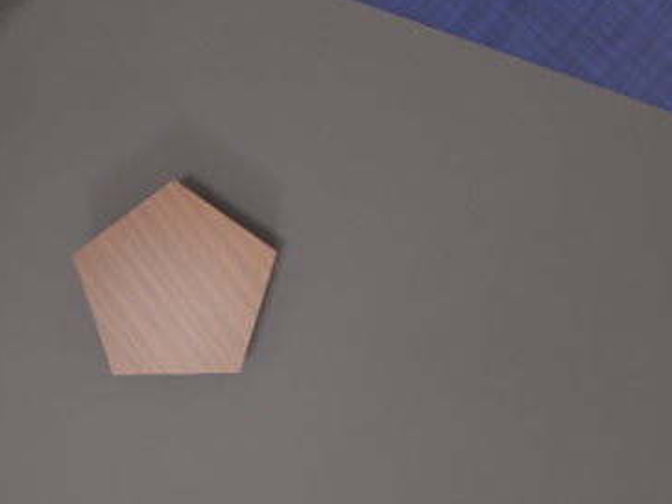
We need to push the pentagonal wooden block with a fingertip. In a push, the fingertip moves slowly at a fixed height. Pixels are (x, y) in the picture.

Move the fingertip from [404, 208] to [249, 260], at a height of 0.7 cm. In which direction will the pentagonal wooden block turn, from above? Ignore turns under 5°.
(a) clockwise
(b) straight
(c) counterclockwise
b
